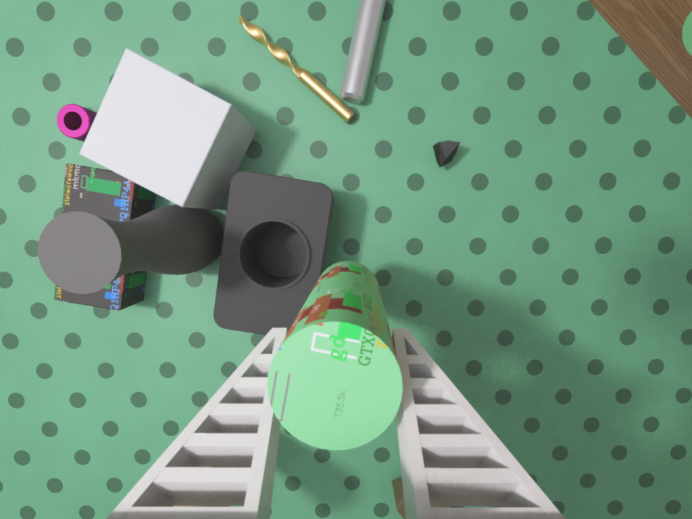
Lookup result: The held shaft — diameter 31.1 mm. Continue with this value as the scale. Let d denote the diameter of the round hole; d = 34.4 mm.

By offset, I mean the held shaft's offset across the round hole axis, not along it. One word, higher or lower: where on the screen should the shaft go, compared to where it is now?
higher
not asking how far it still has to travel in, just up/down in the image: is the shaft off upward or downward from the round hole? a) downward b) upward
a
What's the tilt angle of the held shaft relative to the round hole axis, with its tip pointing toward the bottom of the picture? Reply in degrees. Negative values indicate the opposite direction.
-1
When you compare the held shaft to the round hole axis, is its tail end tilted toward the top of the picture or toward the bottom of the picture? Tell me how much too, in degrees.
down, 1°
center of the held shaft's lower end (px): (347, 292)
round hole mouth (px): (273, 254)
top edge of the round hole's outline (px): (272, 221)
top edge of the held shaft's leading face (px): (347, 260)
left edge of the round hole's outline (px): (239, 254)
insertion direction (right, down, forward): [-0.01, -0.11, 0.99]
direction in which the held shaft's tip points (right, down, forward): [0.03, -0.13, 0.99]
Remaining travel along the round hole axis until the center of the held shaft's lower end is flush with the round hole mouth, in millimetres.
Unclear when looking along the axis: probably 0 to 17 mm. A look from the side would settle it.
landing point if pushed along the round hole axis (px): (347, 288)
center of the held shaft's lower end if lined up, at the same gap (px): (269, 256)
